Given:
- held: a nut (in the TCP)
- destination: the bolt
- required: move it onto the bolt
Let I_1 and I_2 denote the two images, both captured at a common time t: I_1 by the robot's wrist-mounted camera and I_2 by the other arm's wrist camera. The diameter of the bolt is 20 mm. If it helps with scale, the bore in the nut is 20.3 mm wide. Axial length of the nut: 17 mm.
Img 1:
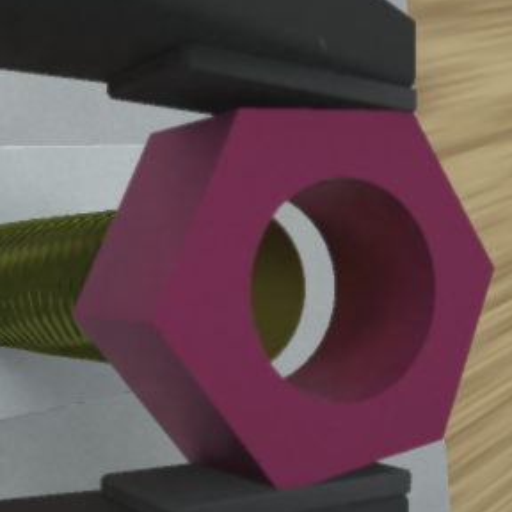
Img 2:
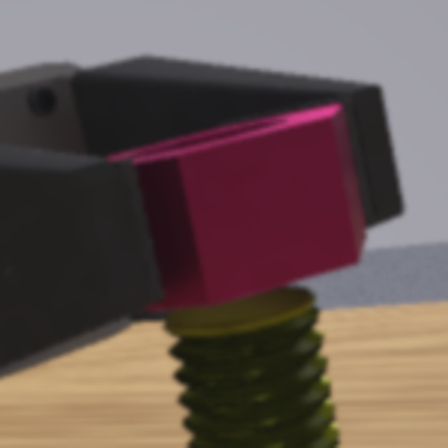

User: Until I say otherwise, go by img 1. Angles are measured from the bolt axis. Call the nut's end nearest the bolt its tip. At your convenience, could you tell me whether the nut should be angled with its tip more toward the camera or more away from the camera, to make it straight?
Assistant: Toward
